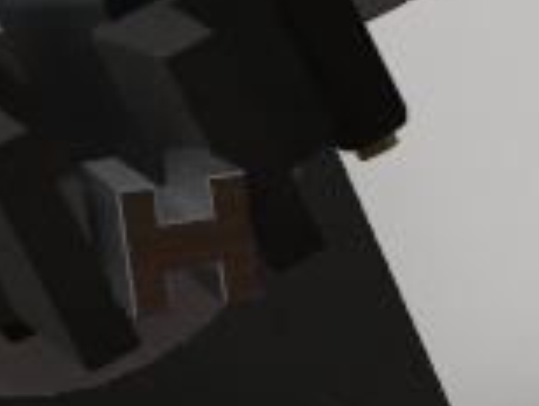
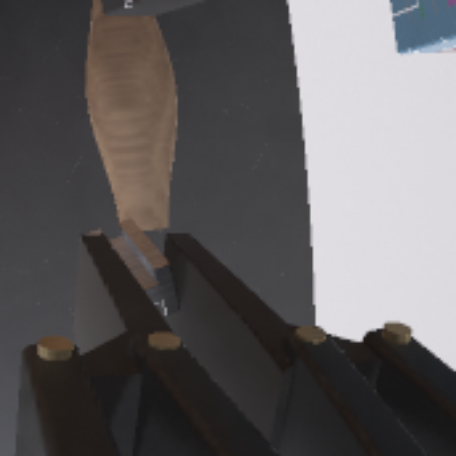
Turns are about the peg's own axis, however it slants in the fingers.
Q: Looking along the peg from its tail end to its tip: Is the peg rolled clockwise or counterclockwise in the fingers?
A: counterclockwise

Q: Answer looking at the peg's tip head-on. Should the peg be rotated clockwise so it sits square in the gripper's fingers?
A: no

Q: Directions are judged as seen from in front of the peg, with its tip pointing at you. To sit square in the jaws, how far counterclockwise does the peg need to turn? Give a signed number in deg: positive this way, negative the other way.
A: 19.3

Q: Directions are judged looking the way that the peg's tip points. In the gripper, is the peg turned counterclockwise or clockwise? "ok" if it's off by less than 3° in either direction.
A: counterclockwise
